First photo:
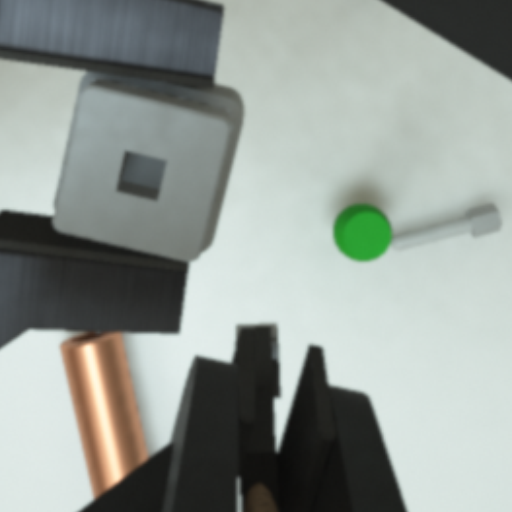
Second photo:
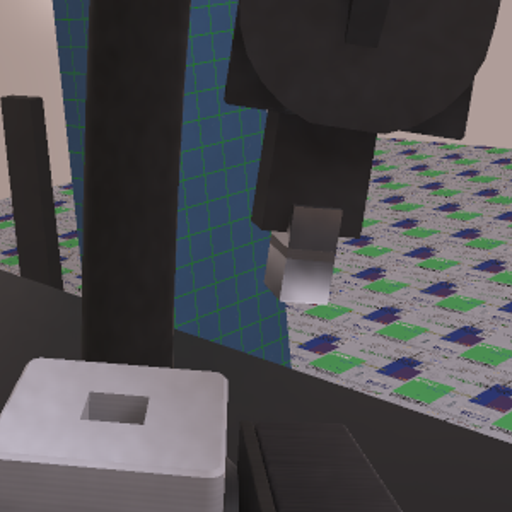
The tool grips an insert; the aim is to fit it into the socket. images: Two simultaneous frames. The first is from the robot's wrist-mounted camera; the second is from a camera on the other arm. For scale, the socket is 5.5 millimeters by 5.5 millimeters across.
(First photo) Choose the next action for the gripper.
Tilt the insert's tail end 6° toward the viewer, pivoting on its leading end. Roll it 17° clockwise, as seen from its tail end. Move the insert 0.018 m to the left and 0.018 m toward the viewer. Then guide it straight in.

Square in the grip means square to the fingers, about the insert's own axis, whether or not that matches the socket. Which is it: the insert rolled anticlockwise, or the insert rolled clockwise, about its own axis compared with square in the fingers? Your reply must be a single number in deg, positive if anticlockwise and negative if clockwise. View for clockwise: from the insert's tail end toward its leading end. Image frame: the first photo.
+17

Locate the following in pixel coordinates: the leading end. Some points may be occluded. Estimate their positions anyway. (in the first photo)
(257, 341)

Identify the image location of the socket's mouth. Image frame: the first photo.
(141, 175)

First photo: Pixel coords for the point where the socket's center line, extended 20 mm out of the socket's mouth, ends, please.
(122, 212)

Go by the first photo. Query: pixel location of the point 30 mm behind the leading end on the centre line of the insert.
(259, 476)

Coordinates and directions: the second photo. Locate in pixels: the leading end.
(294, 294)

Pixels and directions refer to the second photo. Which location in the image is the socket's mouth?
(115, 407)

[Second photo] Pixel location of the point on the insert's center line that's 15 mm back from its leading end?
(317, 154)

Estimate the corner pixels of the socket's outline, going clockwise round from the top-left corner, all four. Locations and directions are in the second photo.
(89, 391), (149, 396), (143, 424), (79, 419)

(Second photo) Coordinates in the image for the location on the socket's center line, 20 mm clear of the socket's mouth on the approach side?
(125, 182)

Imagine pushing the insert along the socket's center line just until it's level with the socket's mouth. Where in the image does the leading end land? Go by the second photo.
(292, 339)

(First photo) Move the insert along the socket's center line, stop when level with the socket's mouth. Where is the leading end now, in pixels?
(257, 328)
